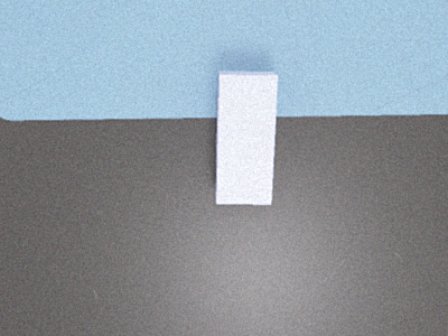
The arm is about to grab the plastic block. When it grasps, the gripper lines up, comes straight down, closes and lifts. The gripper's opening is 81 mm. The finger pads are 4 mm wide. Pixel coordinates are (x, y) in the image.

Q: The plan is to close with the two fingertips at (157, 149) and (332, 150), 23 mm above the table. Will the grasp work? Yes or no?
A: No
